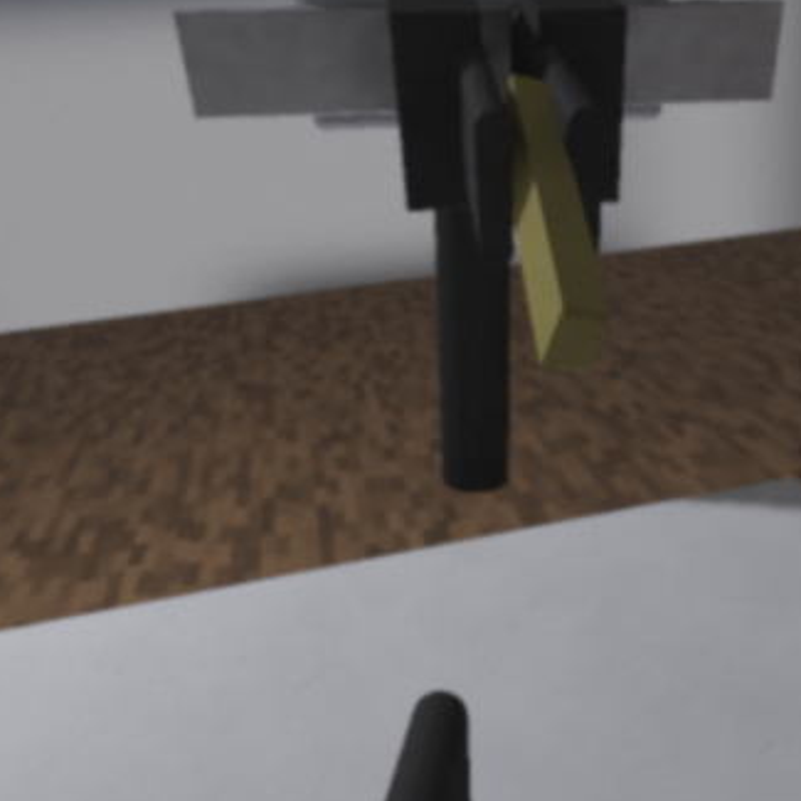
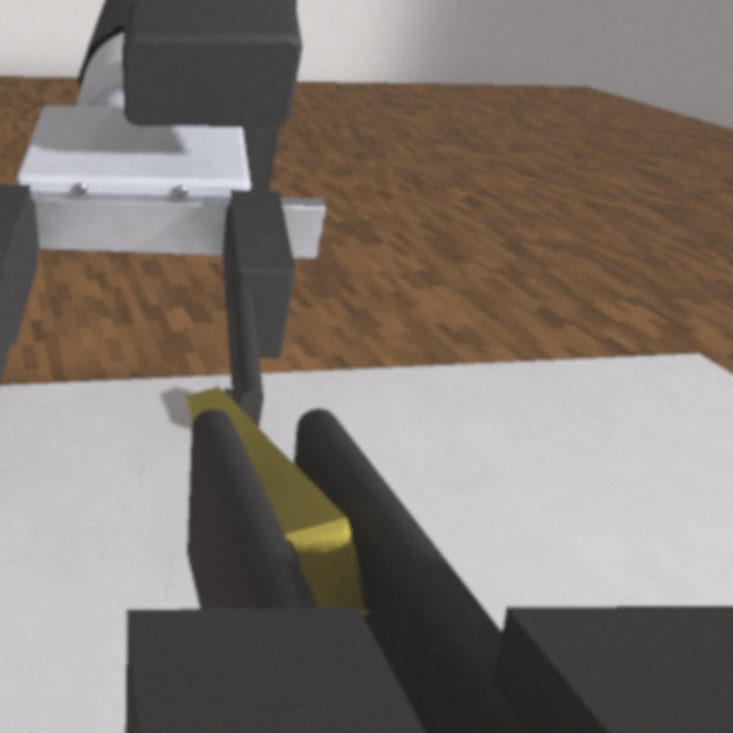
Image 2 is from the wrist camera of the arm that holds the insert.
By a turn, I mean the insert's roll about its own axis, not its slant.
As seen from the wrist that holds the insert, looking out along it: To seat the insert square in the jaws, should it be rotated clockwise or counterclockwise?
Clockwise
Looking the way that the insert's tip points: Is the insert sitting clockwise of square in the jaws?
No
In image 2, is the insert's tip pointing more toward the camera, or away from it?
Away
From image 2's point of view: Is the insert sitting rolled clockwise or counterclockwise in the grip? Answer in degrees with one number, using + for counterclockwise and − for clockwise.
15
